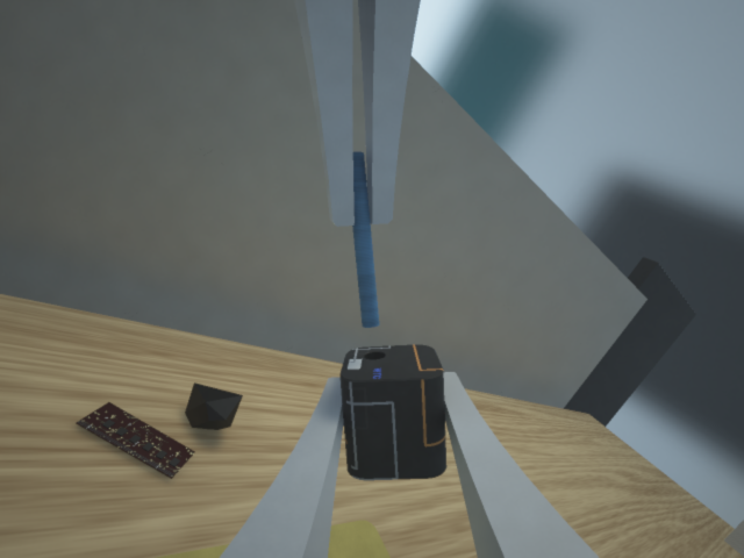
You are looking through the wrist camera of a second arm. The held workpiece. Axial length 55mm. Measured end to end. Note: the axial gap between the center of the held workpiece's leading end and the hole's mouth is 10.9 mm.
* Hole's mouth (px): (374, 355)
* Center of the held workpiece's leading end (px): (370, 325)
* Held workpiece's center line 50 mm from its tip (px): (356, 169)
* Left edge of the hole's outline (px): (363, 356)
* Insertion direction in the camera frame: [0.06, 0.99, 0.14]
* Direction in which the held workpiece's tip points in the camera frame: [0.09, 0.99, 0.11]
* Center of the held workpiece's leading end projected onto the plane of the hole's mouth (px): (372, 357)
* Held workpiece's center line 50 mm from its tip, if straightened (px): (360, 167)
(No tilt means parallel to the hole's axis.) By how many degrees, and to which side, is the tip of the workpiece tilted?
2° to the right
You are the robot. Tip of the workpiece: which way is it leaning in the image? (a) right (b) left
a
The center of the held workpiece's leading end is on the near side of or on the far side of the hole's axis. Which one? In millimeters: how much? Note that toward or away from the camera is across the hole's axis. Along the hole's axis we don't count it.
Near side, 2 mm
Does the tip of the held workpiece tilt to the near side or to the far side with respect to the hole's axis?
Near side
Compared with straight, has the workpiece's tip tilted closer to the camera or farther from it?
Closer to the camera.
